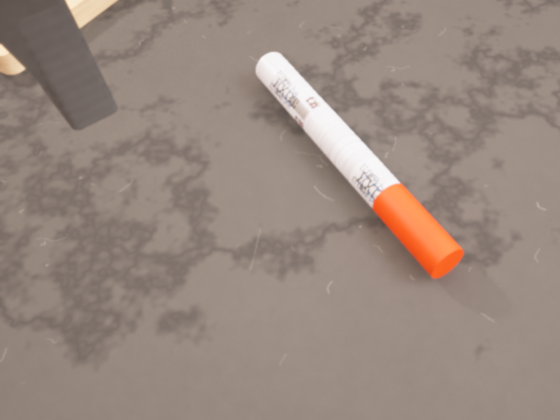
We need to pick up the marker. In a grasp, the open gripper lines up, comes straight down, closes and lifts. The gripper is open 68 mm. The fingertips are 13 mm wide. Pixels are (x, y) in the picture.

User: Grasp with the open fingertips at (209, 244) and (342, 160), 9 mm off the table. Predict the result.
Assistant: A finger hits the marker on the way in.
